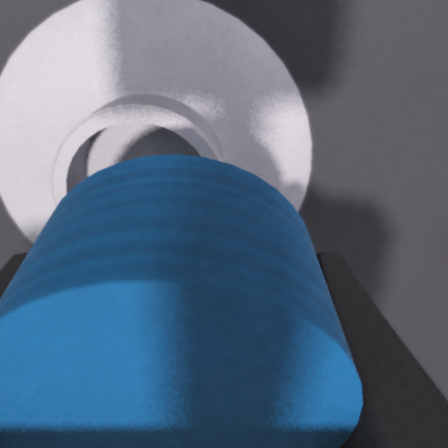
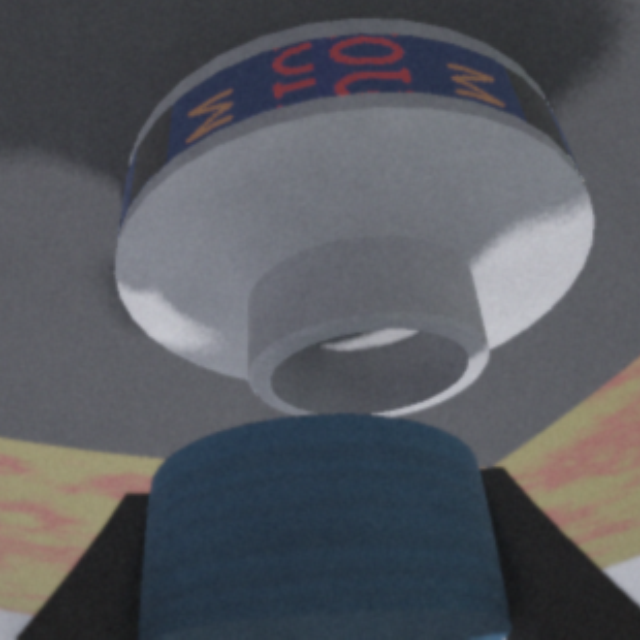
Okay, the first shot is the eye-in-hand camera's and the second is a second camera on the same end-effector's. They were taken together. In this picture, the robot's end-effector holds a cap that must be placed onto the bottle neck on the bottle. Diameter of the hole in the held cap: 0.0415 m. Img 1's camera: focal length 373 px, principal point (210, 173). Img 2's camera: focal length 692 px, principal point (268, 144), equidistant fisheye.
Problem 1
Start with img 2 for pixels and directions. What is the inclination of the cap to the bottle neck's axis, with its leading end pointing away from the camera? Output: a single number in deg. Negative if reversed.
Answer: 10
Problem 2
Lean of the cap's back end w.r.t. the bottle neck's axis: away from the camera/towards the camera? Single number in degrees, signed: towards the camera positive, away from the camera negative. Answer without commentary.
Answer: 10
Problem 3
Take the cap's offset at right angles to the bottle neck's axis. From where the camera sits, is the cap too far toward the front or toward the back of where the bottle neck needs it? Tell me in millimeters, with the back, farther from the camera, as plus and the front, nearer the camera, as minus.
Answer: -6 mm
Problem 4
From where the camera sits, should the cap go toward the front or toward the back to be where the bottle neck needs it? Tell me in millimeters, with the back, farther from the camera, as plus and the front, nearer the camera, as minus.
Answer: +6 mm
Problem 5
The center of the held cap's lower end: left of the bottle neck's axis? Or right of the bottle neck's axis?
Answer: Left
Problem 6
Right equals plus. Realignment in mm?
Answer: 10 mm
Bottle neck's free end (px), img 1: (139, 193)
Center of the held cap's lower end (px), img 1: (178, 271)
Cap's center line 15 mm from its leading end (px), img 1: (171, 349)
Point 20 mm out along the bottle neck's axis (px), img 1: (120, 240)
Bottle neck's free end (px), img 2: (370, 378)
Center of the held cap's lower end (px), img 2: (315, 496)
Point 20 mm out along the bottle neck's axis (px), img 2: (382, 494)
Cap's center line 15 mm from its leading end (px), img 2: (321, 594)
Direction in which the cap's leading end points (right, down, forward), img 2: [-0.02, -0.58, 0.81]
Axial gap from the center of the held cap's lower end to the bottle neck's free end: 21 mm
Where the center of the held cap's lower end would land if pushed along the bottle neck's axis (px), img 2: (307, 367)
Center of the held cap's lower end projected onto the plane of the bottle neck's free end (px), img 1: (185, 216)
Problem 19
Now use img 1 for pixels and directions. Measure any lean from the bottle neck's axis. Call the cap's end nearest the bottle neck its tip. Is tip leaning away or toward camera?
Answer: toward
